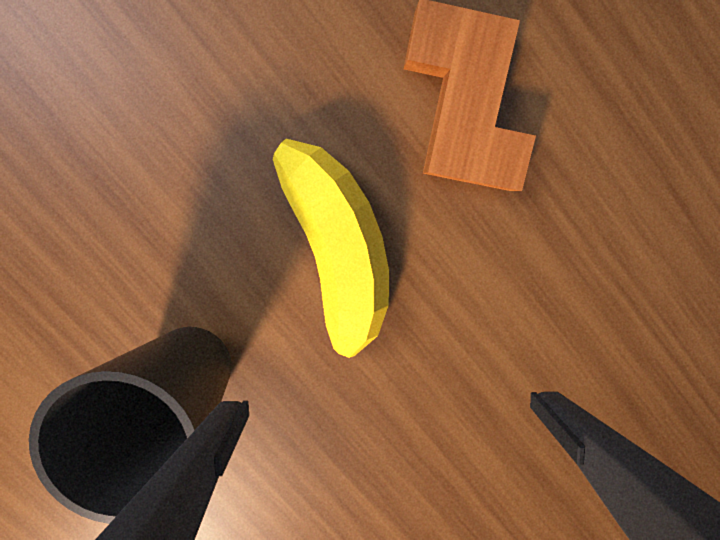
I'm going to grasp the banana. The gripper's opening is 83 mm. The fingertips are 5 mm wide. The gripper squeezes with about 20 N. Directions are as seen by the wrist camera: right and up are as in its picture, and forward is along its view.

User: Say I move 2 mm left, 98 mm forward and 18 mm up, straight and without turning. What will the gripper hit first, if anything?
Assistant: Nothing

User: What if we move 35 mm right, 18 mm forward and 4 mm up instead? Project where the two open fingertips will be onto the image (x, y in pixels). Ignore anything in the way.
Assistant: (368, 379) and (614, 372)

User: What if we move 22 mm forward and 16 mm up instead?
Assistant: (264, 340) and (506, 333)
